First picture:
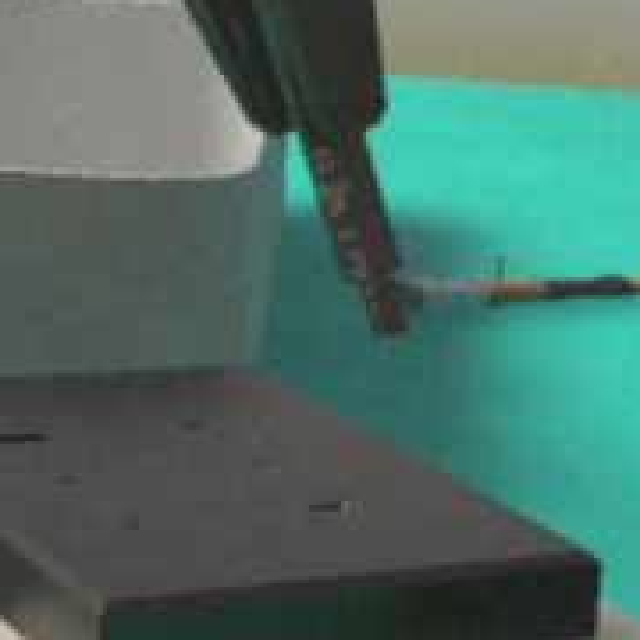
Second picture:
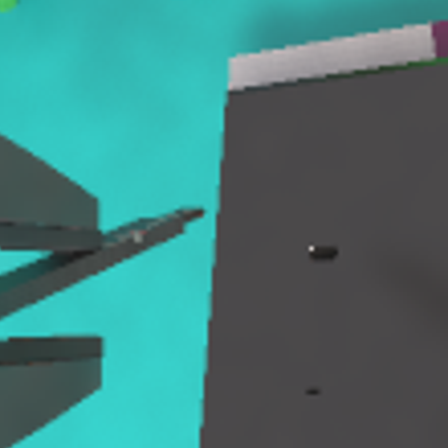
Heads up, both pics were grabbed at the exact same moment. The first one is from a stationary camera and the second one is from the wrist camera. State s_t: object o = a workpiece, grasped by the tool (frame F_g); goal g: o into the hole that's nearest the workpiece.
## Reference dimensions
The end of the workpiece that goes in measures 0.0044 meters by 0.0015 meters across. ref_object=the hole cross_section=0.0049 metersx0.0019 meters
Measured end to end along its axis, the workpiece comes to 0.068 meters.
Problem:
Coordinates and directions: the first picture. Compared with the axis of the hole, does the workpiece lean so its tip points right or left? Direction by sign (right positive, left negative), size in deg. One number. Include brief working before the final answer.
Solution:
Tip at (392, 335)
20 mm back along its center line: (342, 170)
If it were straight, that would be at (404, 164)
The difference has a component of 61.5 px left
At about 8.78 px/mm, that's 61.5 / 8.78 = 7.0 mm
Its rear end leans asin(7.0 / 20) = 20° that way, so its tip points right
Answer: 20
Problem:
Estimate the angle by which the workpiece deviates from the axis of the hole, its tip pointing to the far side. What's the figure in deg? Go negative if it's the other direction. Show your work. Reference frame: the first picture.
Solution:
If it were straight, the workpiece would be seen about 77° from end-on
It's seen about 92° from end-on
Its rear end leans 92 - 77 = 15° to the far side, so its tip points to the near side
Answer: -15
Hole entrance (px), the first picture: (328, 506)
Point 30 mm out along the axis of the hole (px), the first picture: (344, 254)
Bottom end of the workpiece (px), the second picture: (191, 212)
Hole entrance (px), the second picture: (322, 252)
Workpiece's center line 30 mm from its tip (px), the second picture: (58, 270)
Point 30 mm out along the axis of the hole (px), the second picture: (169, 219)
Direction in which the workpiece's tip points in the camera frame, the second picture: [0.57, -0.26, 0.78]
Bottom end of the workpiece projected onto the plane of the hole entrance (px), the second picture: (293, 235)
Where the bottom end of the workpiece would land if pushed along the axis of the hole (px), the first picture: (380, 509)
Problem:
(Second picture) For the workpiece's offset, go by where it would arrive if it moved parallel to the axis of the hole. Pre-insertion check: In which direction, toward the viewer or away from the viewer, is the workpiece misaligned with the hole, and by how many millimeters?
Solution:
Away from the viewer, 5.8 mm
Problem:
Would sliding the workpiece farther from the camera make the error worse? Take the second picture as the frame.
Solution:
Yes
